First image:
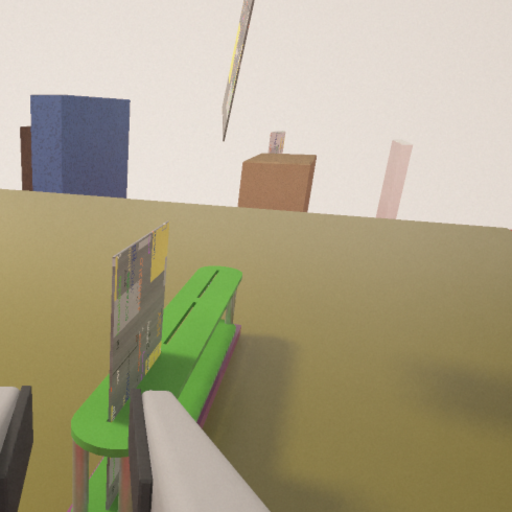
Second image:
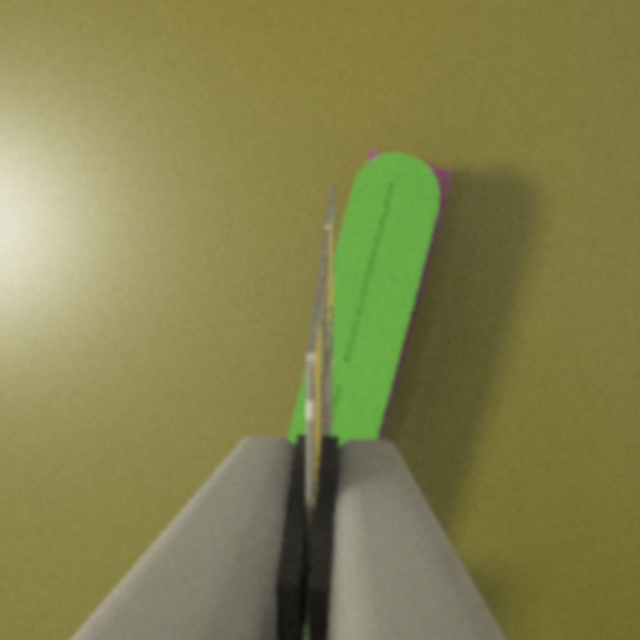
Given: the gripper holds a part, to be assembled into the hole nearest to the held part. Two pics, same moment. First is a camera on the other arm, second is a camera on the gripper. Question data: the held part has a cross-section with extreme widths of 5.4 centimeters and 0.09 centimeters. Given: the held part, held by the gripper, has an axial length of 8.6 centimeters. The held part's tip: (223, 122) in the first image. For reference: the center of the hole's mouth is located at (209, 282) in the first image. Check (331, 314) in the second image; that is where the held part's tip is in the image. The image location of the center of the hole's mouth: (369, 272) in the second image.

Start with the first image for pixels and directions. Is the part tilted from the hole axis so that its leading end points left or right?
left

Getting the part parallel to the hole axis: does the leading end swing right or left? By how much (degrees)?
right, 6°

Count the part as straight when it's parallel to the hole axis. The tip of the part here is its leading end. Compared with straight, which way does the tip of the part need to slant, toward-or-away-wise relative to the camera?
Toward the camera

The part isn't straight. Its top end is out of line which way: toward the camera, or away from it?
toward

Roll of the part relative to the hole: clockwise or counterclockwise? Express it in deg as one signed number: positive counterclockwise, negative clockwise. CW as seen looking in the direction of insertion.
13

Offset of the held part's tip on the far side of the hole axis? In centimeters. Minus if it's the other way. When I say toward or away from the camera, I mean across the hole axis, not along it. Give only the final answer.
-0.62

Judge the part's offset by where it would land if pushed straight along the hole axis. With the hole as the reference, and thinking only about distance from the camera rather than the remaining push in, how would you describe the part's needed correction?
Further from the camera
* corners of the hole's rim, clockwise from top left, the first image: (216, 270), (219, 270), (200, 297), (196, 297)
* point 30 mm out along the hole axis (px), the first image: (214, 229)
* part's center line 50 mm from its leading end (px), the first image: (247, 3)
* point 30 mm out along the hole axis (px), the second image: (361, 276)
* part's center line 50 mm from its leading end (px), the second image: (321, 429)
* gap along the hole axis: 8.35 cm
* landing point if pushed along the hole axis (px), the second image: (364, 293)
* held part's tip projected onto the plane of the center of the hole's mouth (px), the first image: (207, 286)

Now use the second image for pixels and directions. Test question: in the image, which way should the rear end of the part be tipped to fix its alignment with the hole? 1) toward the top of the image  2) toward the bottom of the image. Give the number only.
1
